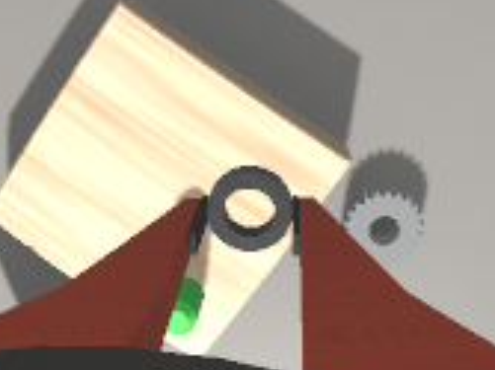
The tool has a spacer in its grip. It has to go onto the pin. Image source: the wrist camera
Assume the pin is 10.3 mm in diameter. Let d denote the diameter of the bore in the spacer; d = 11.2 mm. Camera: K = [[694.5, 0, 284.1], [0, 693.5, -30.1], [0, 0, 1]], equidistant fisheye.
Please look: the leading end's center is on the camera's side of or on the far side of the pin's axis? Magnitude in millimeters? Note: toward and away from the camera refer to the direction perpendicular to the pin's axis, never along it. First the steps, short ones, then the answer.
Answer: Leading end at (250, 204), pin at (175, 321)
Gap along the axis ≈ 5.4 mm
Pushed straight on, it lands at (252, 196)
Its miss has a component of 141.0 px towards the camera
Scale that way ≈ 3.79 px/mm
Offset = 141.0 / 3.79 = 37.2 mm
=> Camera's side, 37.2 mm
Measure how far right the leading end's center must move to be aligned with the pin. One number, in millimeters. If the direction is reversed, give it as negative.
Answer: -9.2
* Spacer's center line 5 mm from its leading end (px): (249, 211)
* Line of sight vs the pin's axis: 29 degrees
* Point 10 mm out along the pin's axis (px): (168, 340)
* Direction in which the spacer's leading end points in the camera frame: [0.01, -0.01, 1.00]
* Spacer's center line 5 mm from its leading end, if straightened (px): (249, 210)
